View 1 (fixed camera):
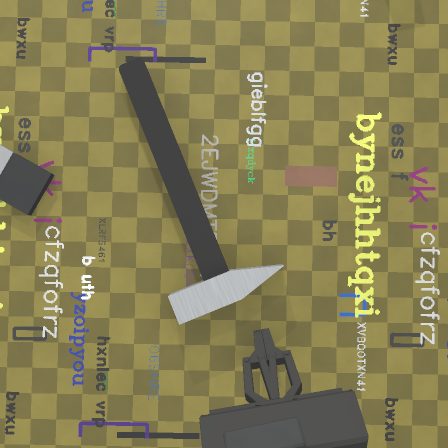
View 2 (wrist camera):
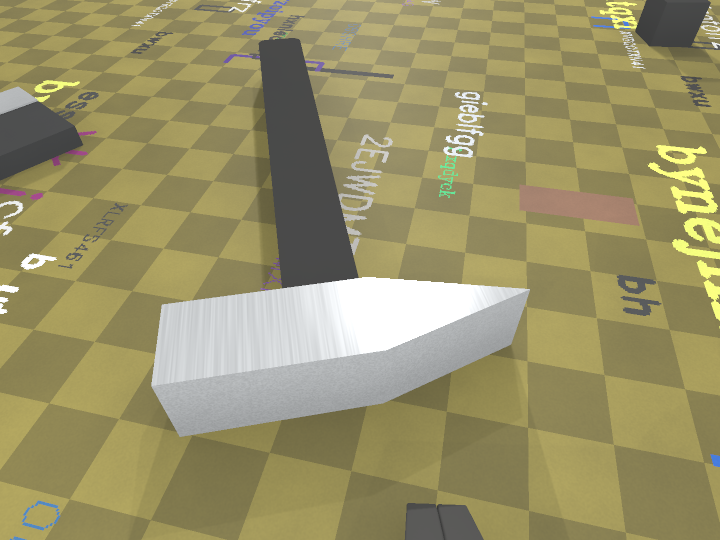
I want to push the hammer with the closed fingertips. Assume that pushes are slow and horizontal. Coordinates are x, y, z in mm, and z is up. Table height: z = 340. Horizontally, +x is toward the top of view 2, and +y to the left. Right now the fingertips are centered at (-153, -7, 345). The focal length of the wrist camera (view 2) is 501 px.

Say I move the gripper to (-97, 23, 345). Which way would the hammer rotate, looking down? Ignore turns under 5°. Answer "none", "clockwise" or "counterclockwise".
none

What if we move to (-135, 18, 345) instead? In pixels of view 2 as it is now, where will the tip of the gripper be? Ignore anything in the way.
(344, 461)
